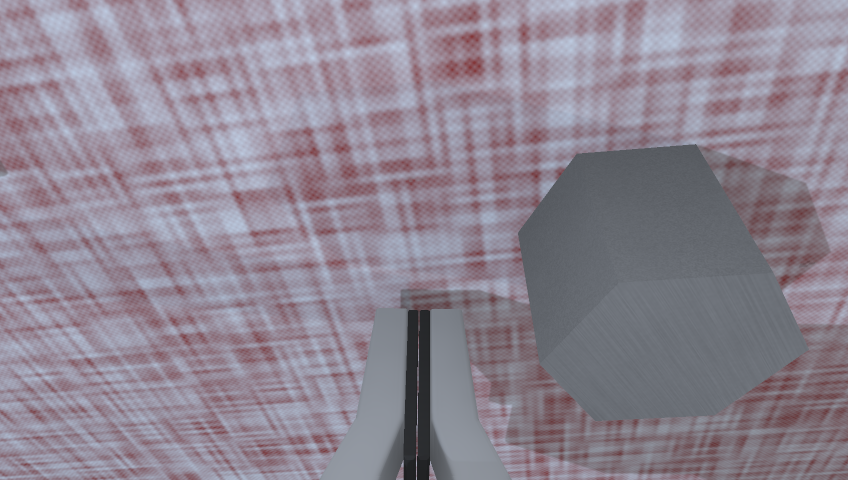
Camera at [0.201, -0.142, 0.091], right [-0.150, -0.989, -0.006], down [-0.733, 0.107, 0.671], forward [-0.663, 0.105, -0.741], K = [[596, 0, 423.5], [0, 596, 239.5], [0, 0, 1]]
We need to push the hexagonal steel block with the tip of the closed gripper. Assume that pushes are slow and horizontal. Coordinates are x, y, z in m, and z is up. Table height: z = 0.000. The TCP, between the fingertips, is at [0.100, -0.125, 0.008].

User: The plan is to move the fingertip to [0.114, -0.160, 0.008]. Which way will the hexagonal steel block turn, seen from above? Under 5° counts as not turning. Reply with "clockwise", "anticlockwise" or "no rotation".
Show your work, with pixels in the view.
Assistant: The push goes from [418, 331] to [578, 271].
In the view, it goes mostly right.
The center of mass is at [645, 283]. Projected to the push's height, it's at [633, 251].
The push's line passes through the center of mass.
Pushing right, through the center of mass, slides it with almost no turn.
Answer: no rotation
